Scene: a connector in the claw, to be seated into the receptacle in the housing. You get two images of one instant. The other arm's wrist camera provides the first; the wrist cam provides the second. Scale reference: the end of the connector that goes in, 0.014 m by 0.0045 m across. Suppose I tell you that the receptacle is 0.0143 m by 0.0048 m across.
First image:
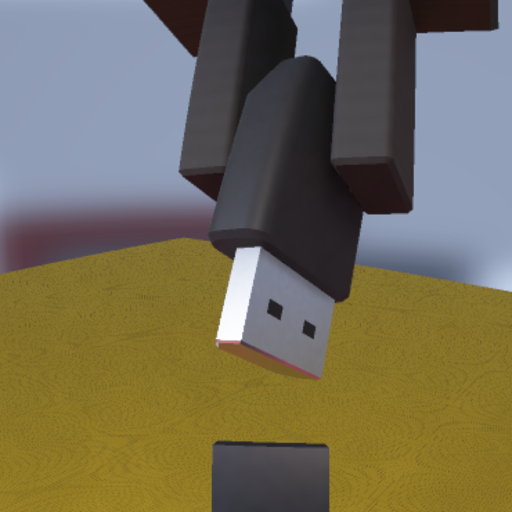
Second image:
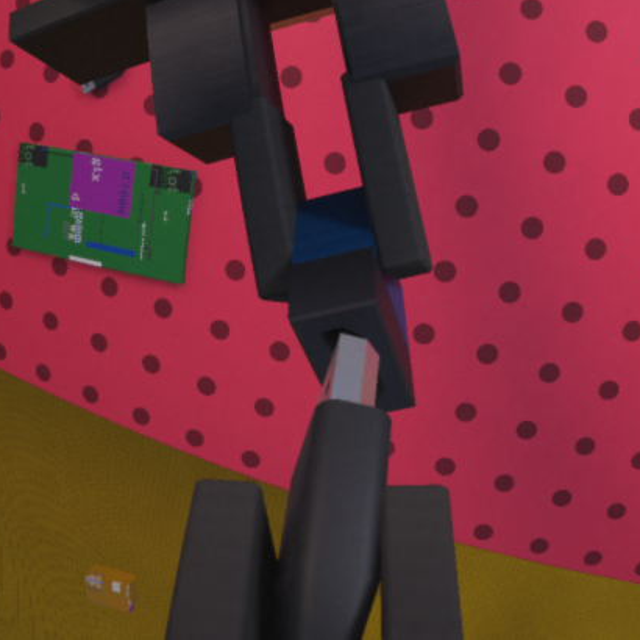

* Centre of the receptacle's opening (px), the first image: [278, 443]
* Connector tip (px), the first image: [265, 362]
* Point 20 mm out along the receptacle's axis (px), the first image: [284, 260]
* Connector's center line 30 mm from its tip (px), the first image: [320, 101]
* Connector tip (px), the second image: [347, 376]
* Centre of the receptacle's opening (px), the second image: [355, 368]
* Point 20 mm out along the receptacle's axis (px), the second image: [362, 510]
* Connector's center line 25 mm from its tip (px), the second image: [318, 601]
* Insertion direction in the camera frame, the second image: [-0.10, -0.58, 0.81]
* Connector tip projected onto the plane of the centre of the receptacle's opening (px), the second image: [346, 327]
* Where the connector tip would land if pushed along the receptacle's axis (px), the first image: [263, 442]

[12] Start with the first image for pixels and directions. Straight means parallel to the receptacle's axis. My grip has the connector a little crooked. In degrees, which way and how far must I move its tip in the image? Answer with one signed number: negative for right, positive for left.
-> -9°

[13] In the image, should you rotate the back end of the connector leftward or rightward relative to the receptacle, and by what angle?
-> Leftward, 9°

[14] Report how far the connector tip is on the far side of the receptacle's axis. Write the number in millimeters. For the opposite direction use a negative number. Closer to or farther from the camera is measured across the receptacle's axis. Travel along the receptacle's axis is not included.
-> -7.0

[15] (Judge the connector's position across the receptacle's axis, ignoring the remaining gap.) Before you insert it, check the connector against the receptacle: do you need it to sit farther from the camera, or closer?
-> Farther

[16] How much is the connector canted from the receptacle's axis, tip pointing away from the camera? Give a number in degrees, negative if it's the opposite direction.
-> -2

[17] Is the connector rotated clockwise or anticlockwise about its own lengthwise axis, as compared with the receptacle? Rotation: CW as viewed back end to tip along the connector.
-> Clockwise
